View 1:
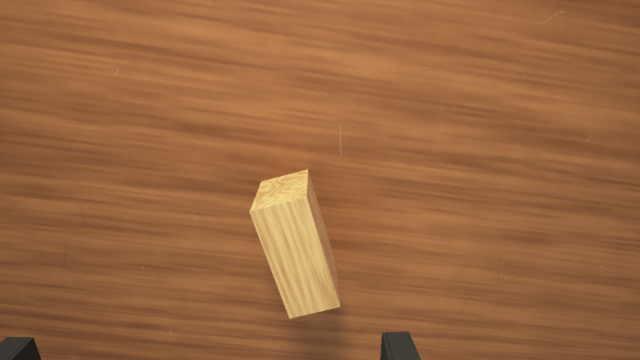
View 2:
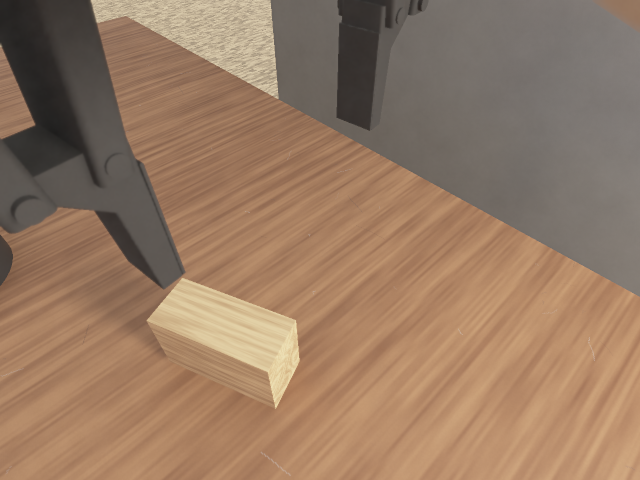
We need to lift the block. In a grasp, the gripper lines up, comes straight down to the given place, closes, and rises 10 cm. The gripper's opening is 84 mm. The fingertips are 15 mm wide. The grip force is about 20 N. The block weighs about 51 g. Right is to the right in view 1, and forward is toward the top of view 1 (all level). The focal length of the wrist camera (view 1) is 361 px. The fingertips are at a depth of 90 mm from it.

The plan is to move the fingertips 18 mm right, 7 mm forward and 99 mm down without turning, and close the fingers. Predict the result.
A finger catches its edge, and pushes it aside.

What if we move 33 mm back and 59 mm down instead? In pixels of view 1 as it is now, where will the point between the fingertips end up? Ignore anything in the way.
[256, 305]
